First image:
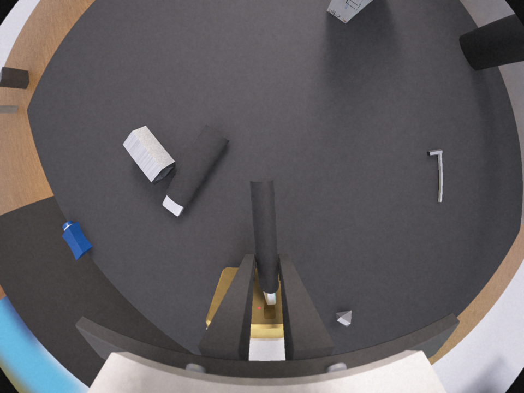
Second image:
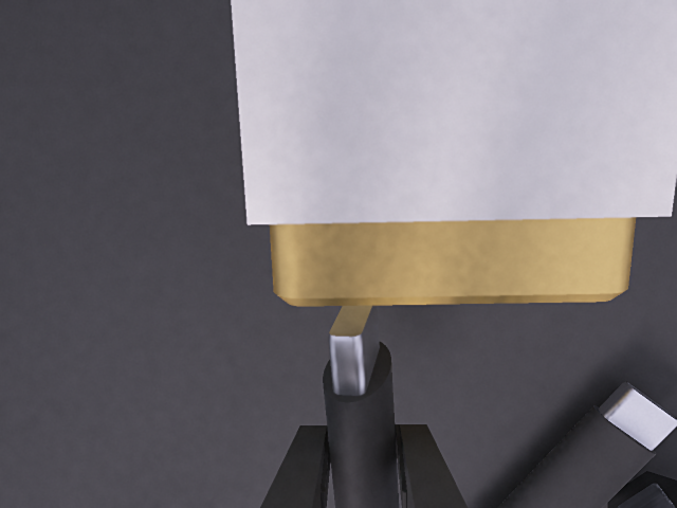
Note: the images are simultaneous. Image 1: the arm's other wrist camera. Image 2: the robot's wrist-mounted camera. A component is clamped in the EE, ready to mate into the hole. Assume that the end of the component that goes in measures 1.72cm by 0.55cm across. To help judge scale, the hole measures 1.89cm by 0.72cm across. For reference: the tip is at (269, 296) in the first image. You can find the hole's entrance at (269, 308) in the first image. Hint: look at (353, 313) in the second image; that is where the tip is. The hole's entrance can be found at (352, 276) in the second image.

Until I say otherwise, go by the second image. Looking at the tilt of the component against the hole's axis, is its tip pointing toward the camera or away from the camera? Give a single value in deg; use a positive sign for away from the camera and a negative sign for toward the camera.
-4.3
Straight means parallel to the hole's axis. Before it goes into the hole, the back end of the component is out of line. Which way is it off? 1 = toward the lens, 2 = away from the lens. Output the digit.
2
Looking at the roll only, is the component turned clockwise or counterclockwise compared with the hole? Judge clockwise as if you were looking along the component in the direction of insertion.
counterclockwise
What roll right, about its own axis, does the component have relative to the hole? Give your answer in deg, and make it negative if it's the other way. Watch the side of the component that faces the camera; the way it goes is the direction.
-10.6
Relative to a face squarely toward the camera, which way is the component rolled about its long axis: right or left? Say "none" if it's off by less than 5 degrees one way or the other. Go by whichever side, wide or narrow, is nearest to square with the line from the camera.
left
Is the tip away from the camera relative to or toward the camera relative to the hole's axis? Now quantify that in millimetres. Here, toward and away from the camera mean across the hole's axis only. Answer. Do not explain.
3 mm away
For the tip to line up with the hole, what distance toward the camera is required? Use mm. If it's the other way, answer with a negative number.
3
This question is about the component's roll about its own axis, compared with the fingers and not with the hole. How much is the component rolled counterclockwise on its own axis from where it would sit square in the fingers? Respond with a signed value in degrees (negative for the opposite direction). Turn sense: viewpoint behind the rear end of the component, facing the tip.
10.5
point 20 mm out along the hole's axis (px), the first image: (269, 284)
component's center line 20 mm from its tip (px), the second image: (361, 414)
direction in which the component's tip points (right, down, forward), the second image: [-0.07, -0.94, -0.33]
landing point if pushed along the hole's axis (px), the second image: (352, 270)
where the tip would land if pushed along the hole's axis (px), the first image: (269, 304)
